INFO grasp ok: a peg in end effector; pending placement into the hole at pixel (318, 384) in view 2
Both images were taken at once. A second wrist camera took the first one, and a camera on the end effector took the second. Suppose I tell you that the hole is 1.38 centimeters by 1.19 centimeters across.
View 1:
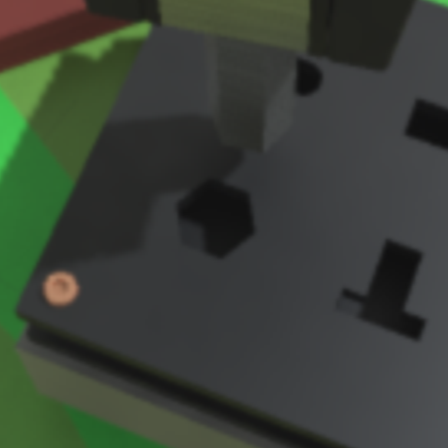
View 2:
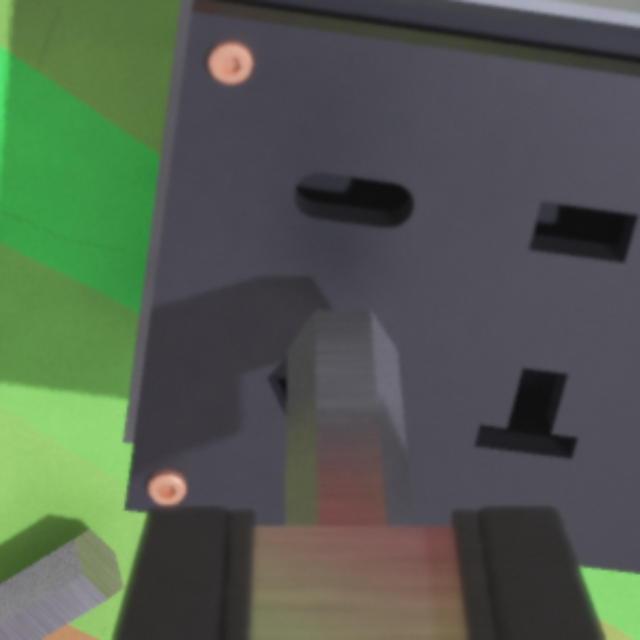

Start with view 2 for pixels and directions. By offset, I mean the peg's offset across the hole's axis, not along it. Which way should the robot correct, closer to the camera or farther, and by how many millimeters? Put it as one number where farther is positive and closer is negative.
+13 mm

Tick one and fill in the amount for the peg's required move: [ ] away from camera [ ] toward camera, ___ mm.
Away from camera, 13 mm

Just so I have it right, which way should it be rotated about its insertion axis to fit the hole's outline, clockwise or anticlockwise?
Clockwise

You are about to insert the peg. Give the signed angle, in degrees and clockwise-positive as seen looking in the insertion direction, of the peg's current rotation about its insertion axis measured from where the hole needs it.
-9°

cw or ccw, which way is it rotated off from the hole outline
ccw

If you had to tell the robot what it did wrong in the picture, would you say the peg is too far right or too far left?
I'd say it's too far right.

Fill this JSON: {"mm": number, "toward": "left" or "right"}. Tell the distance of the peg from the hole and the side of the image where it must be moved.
{"mm": 3, "toward": "left"}

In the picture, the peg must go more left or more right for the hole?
More left
